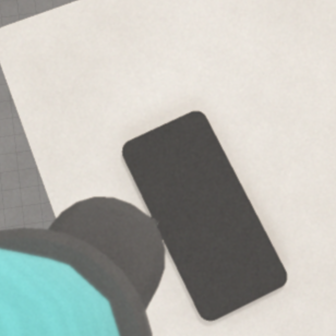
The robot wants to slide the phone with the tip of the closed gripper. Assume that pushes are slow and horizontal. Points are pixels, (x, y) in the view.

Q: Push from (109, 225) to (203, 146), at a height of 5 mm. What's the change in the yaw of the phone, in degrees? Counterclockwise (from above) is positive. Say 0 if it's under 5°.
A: -43
